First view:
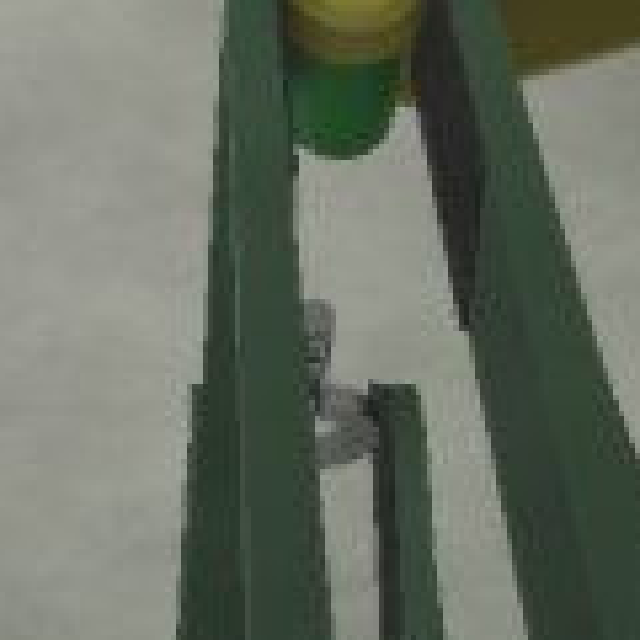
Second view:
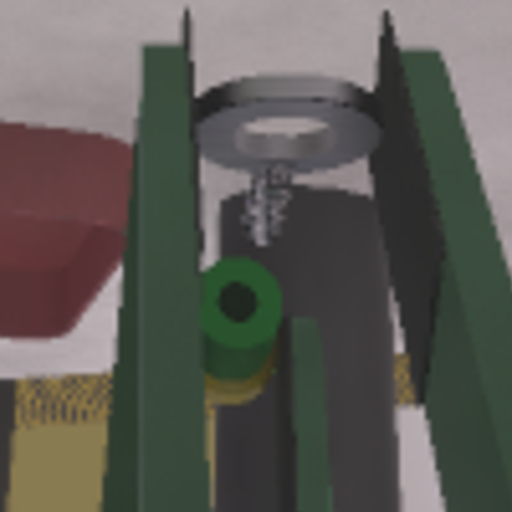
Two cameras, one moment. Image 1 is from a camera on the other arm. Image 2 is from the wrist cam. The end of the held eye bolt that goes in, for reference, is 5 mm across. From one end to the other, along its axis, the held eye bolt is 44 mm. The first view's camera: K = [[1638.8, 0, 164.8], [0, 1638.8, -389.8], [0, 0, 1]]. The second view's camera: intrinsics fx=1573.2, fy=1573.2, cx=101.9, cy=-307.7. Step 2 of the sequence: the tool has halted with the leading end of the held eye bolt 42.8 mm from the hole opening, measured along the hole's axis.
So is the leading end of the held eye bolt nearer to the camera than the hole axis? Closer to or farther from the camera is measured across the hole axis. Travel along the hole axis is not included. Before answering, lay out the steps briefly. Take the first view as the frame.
The first view: tip at [317, 314], hole at [335, 108]
The second view: tip at [260, 227], hole at [237, 302]
Let g be the gap along the axis, d the offset away from the first view's camera, and s the offset to the right in the first view
s ≈ 0.7 mm
In the first view it looks 26.7 mm out along the axis: 0.56 g - 0.83 d = 26.7
In the second view it looks 9.8 mm out along the axis: 0.3 g + 0.86 d - 0.41 s = 9.8
Solving: g = 42.9 mm, d = -3.2 mm
=> Yes

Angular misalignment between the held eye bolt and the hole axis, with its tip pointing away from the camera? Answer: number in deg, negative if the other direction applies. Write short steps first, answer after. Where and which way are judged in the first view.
Tip at [317, 314]
10 mm back along its center line: [313, 351]
If it were straight, that would be at [313, 351]
The difference has a component of 0.0 px further from the camera
At about 7.04 px/mm, that's 0.0 / 7.04 = 0.0 mm
Its tail end leans asin(0.0 / 10) = 0° that way
=> 0

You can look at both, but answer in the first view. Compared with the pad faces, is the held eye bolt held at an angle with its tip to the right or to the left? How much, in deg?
0 degrees

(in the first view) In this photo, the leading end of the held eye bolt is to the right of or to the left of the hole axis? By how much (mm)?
Right, 0.7 mm
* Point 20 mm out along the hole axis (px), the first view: [325, 199]
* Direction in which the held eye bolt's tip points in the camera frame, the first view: [0.00, -0.77, -0.63]
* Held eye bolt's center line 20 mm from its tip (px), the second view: [274, 170]
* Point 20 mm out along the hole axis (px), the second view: [247, 259]
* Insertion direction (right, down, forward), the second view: [0.00, 0.62, 0.79]
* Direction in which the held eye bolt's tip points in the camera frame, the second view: [0.00, 0.62, 0.79]
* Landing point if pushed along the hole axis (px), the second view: [238, 324]
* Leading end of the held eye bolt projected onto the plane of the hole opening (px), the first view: [338, 133]
